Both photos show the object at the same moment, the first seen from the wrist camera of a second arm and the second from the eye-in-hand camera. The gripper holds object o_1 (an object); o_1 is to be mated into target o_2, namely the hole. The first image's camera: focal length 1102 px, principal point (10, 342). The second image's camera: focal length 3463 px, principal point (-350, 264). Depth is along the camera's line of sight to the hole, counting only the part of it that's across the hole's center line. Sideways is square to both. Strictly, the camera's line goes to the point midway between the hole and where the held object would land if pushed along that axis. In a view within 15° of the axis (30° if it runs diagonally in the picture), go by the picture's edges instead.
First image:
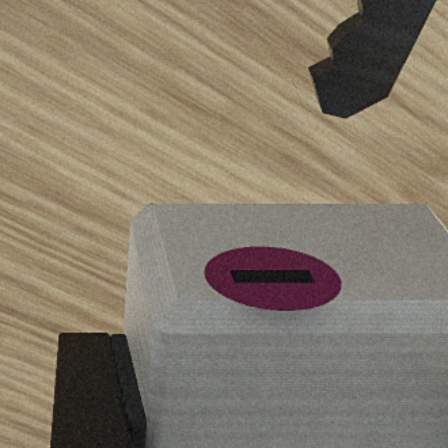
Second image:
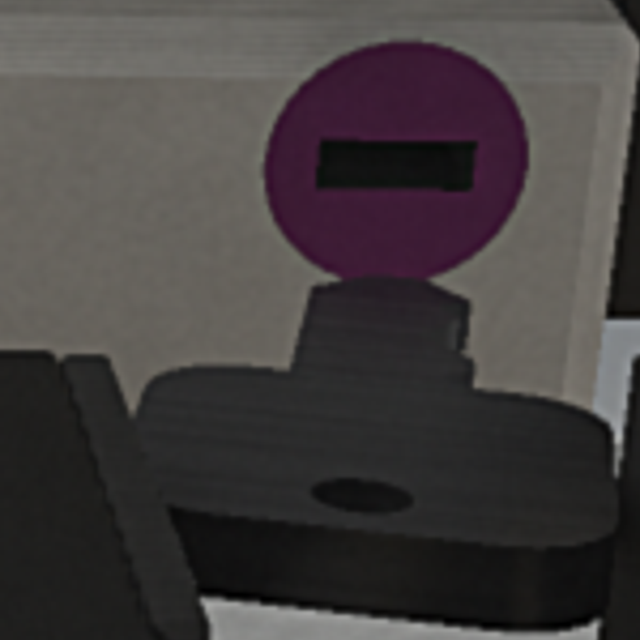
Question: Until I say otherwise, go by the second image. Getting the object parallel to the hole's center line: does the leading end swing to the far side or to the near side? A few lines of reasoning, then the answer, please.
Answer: Leading end at (397, 301)
30 mm back along its center line: (363, 507)
If it were straight, that would be at (538, 608)
The difference has a component of 149.3 px to the near side
At about 21.89 px/mm, that's 149.3 / 21.89 = 6.8 mm
Its back end leans asin(6.8 / 30) = 13° that way, so its leading end points to the far side
Answer: near side
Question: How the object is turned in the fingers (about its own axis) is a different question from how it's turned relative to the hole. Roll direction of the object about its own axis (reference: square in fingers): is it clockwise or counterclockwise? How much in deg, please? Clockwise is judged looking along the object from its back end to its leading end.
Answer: clockwise, 1°
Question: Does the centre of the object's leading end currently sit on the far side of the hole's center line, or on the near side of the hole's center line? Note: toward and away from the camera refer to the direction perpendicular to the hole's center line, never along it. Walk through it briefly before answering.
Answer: The second image: leading end at (397, 301), hole at (395, 164)
The first image: leading end at (331, 110), hole at (272, 277)
Let g be the gap along the axis, d the offset away from the second image's camera, and s the offset to the right in the second image
s ≈ -2.9 mm
In the second image it looks 5.9 mm out along the axis: 0.42 g + 0.91 d + 0.02 s = 5.9
In the first image it looks 16.3 mm out along the axis: 0.89 g + 0.33 d - 0.32 s = 16.3
Solving: g = 17.9 mm, d = -1.7 mm
Answer: near side
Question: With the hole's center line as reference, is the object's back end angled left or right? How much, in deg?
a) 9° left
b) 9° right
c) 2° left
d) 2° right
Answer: a
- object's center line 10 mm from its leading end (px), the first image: (378, 11)
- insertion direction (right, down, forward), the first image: [0.00, 0.85, 0.52]
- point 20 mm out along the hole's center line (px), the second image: (475, 322)
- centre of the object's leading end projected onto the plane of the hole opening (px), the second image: (332, 161)
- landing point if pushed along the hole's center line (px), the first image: (304, 277)
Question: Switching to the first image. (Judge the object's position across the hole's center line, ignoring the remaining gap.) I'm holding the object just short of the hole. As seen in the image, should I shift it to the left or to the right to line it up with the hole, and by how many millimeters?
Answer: To the left, 3.2 mm
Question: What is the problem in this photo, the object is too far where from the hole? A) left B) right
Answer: B
